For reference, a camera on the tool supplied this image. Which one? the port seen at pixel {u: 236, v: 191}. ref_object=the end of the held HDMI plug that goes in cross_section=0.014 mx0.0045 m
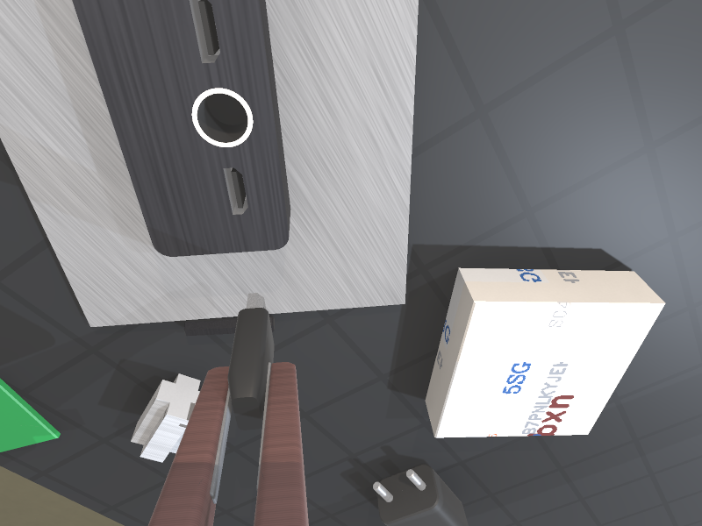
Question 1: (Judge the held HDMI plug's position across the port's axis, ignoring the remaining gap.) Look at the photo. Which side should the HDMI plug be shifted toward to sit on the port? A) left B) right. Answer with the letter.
A

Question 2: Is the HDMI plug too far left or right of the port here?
right

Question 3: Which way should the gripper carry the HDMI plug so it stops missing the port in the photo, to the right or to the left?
It should carry it to the left.

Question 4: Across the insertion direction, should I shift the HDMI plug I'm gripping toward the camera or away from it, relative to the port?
I should shift it toward the camera.

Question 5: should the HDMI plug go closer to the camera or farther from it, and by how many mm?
closer to the camera, 35.3 mm

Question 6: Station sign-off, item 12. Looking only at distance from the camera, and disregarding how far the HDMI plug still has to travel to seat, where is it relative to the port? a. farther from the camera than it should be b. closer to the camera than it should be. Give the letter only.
a
